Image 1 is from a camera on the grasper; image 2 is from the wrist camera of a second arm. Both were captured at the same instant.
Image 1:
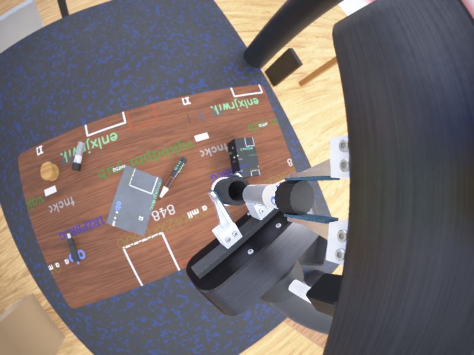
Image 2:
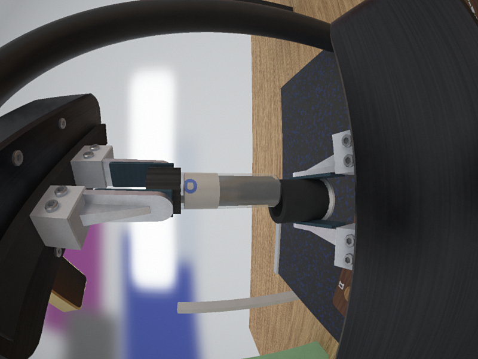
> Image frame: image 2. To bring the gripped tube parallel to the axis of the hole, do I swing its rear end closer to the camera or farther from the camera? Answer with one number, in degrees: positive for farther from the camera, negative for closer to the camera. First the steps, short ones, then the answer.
If it were straight, the gripped tube would be seen about 67° from end-on
It's seen about 63° from end-on
Its rear end leans 67 - 63 = 4° closer to the camera, so its tip points farther from the camera
Answer: 4
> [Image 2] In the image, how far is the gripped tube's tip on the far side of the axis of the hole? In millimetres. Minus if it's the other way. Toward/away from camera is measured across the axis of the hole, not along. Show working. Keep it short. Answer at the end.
Image 2: tip at (274, 190), hole at (275, 201)
Image 1: tip at (250, 194), hole at (238, 190)
Let g be the gap along the axis, d the offset away from image 2's camera, and s the offset downward in image 2
s ≈ -5.2 mm
In image 2 it looks 0.3 mm out along the axis: 0.92 g + 0.4 d + 0.01 s = 0.3
In image 1 it looks 3.1 mm across the axis (down is positive): -0.83 d + 0.55 s = 3.1
Solving: g = 3.5 mm, d = -7.2 mm
Answer: -7.2
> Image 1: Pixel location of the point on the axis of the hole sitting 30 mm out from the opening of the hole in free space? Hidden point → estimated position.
(259, 189)
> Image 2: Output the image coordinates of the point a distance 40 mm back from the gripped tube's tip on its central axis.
(183, 190)
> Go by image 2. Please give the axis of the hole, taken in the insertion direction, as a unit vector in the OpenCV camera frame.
[0.97, 0.00, 0.23]
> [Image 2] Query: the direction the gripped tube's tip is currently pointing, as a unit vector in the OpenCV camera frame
[0.96, 0.01, 0.29]
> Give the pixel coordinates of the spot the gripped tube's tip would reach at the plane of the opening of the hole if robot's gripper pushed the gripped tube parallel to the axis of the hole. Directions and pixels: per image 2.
(281, 190)
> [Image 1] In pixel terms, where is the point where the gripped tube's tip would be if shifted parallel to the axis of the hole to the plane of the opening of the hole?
(248, 194)
